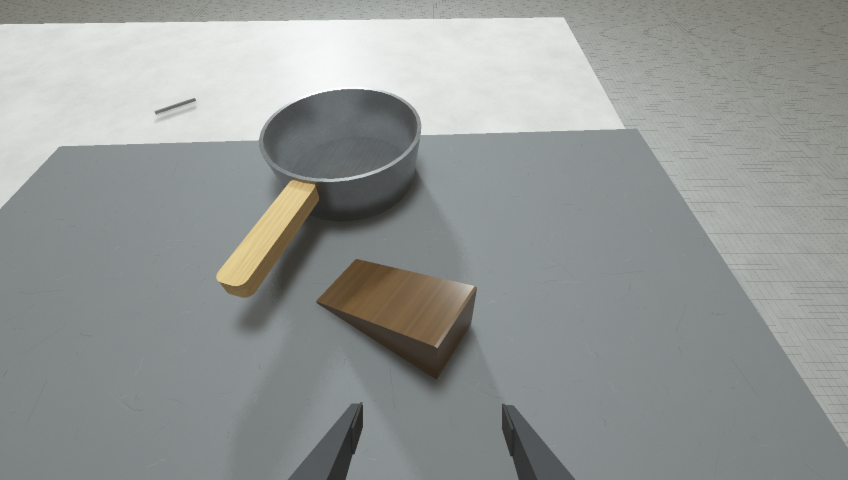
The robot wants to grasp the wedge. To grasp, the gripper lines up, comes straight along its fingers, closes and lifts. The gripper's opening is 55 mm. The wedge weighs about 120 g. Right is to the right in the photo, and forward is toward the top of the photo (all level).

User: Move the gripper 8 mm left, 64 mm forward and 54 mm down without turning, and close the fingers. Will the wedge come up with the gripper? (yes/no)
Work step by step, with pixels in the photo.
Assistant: Open fingertips: [373, 329] and [462, 329]
Their height above the table: 34 mm
Way in: clear.
The fingers overlap it by 23 mm from their tips.
They meet a corner or a slope.
That's too steep for friction to hold.
Answer: no

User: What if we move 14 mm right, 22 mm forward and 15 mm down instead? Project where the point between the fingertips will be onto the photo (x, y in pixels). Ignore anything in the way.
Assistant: [461, 374]
